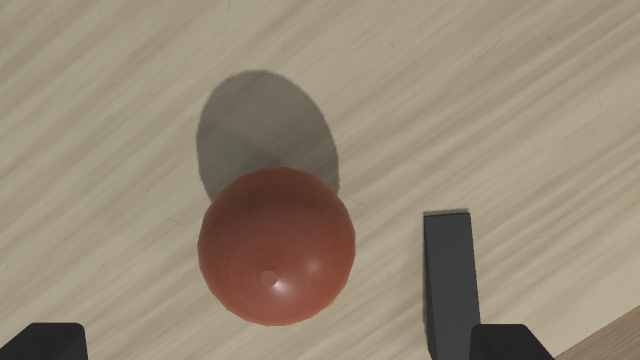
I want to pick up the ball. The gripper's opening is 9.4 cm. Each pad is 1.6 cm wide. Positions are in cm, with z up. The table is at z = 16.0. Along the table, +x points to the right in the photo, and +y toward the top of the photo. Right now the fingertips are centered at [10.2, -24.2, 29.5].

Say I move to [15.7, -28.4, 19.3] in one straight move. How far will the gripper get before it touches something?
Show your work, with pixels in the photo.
Path of the gripper's tip: [278, 352] to [410, 304]
Height above the table: 13.5 cm to 3.3 cm
After 7.7 cm, a finger hits the ball at [259, 298].
Answer: About 7.7 cm
